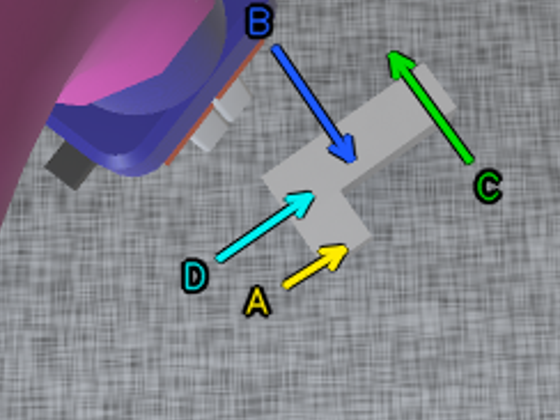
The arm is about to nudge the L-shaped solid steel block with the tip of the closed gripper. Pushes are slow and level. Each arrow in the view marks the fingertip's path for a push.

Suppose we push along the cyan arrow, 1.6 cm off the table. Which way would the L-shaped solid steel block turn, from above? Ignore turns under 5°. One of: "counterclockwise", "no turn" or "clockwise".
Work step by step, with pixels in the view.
The push goes from [219, 258] to [309, 196].
In the view, it goes mostly right.
The center of mass is at [354, 164].
The push's line passes through the center of mass.
Pushing right, through the center of mass, slides it with almost no turn.
Answer: no turn
